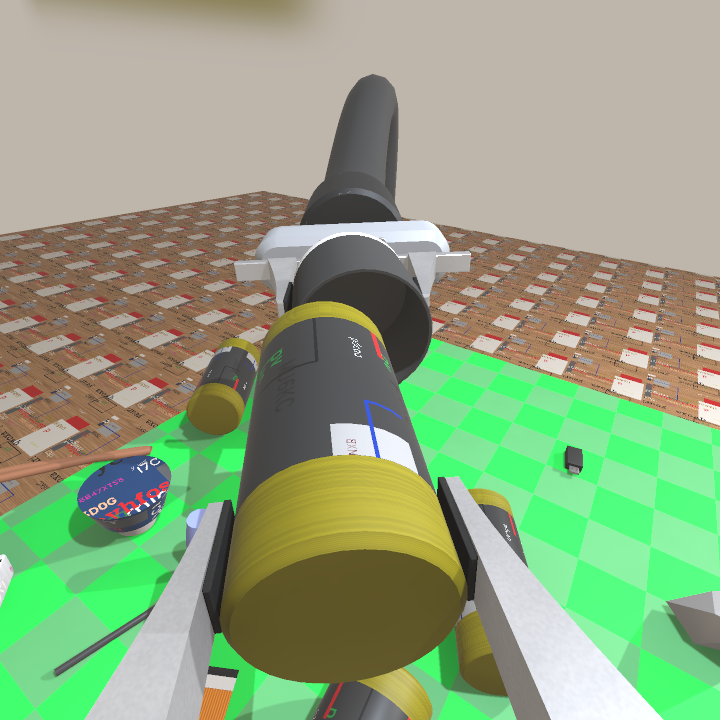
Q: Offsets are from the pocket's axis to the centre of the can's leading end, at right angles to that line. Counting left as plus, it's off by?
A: 16.9 mm
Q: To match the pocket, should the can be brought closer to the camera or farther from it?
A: Closer
